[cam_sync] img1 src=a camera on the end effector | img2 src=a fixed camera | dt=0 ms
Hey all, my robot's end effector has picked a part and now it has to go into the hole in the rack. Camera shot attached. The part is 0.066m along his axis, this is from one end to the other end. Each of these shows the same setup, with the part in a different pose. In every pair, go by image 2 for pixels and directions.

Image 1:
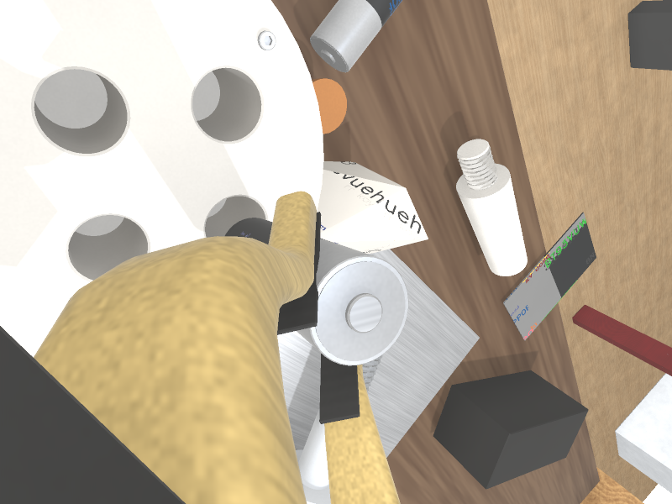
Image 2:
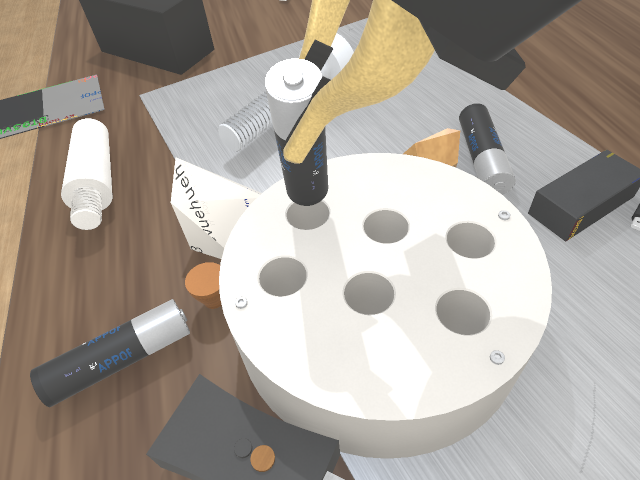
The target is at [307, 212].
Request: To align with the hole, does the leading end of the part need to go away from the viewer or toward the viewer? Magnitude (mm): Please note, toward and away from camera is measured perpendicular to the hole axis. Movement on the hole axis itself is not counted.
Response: Toward, 1.4 mm
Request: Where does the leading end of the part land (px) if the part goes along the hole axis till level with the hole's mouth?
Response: [309, 210]

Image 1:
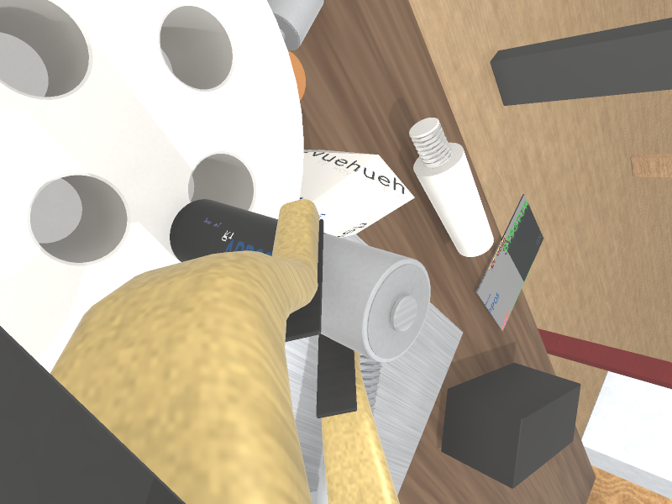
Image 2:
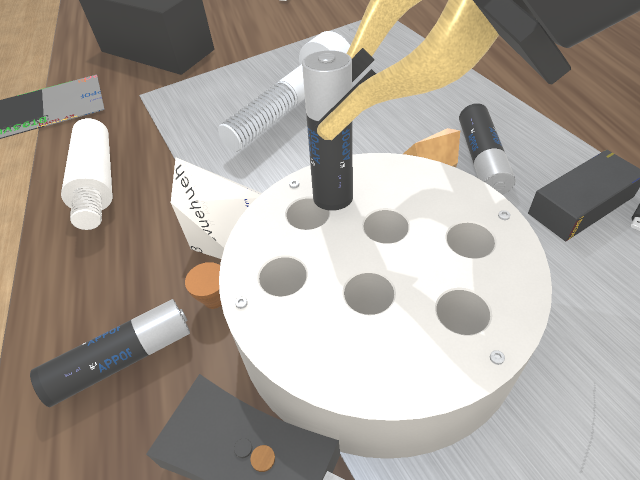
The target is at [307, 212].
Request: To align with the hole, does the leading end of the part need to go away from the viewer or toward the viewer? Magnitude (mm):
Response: Toward, 5.9 mm
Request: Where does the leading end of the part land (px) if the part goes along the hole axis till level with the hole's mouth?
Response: [333, 200]

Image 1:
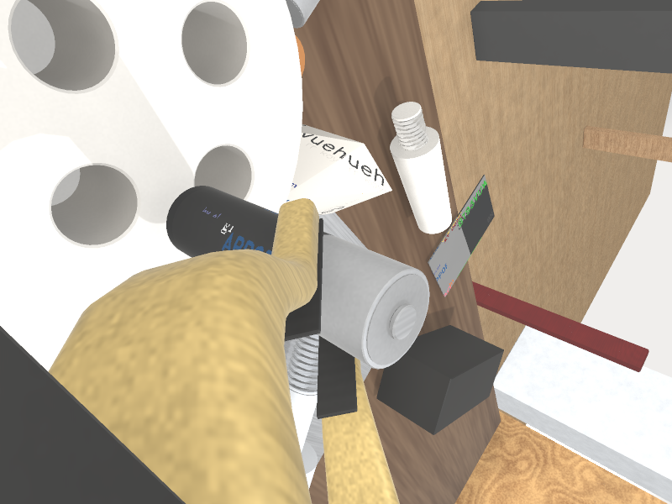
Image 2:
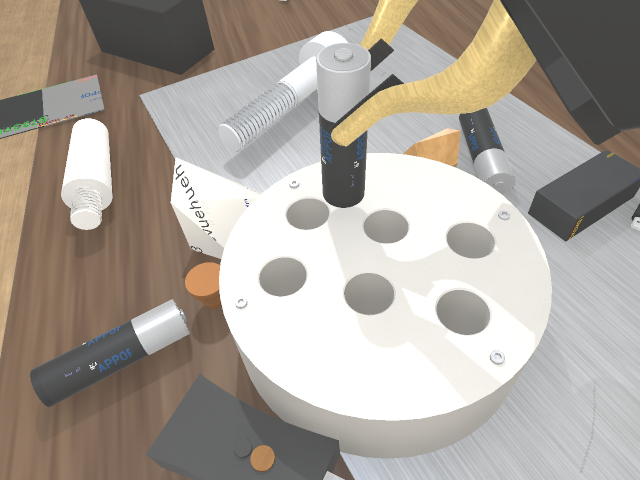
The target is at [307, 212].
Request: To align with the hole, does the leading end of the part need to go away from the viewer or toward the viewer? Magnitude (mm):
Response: Toward, 0.3 mm
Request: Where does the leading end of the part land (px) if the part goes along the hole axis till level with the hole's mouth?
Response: [344, 209]
